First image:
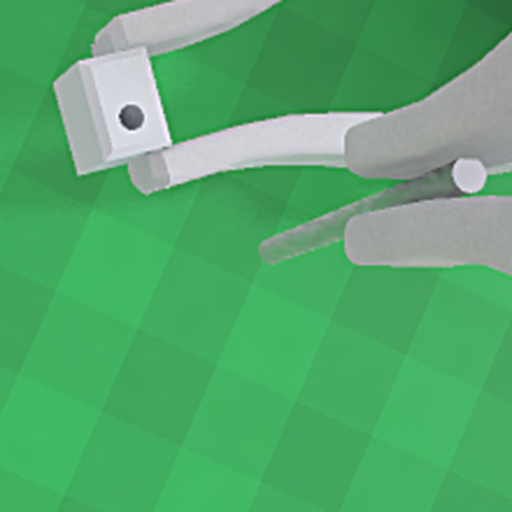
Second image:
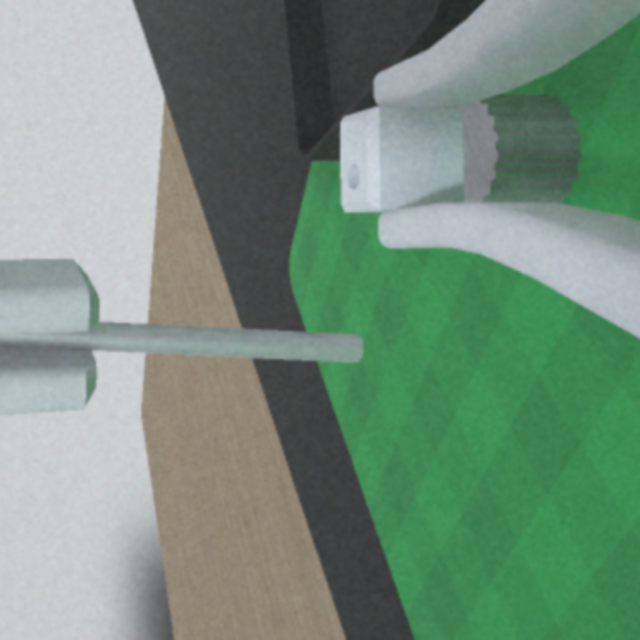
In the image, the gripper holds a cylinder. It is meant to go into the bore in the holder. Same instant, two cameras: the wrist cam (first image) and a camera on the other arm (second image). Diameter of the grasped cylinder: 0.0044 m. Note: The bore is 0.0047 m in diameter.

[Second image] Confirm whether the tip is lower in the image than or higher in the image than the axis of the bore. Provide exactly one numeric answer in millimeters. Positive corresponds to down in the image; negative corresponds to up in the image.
29.7

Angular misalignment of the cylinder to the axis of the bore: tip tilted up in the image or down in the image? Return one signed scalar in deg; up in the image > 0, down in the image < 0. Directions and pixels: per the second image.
-5

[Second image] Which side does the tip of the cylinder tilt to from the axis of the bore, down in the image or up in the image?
down

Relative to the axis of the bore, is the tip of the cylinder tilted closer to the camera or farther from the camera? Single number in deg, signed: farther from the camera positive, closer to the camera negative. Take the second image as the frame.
-1

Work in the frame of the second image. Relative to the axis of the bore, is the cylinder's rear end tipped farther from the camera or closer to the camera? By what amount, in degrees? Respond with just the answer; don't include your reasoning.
1° farther

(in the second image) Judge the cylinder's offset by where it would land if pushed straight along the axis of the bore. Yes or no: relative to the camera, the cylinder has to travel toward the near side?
No

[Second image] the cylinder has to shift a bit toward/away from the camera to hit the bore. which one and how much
away, 14.4 mm
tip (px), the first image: (270, 251)
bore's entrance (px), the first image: (131, 117)
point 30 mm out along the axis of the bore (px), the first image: (195, 79)
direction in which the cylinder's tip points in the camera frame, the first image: [-0.20, 0.11, 0.97]
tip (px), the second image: (356, 348)
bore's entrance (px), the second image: (353, 176)
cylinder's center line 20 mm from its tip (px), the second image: (240, 343)
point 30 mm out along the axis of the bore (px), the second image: (198, 174)
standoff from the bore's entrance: 8.1 mm
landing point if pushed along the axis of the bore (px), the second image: (400, 346)
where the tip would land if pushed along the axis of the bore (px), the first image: (250, 254)
